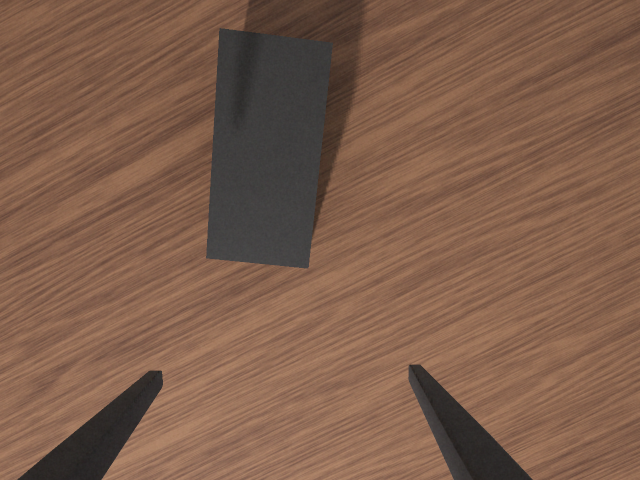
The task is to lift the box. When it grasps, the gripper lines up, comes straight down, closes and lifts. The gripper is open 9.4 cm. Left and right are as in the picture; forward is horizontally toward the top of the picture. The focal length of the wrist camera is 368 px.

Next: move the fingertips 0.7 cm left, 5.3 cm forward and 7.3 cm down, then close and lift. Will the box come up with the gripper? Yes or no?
Yes

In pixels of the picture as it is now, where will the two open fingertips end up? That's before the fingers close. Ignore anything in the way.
(193, 217) and (364, 215)

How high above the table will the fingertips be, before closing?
1.4 cm

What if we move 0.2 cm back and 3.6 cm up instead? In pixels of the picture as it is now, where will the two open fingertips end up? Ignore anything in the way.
(112, 452) and (441, 443)
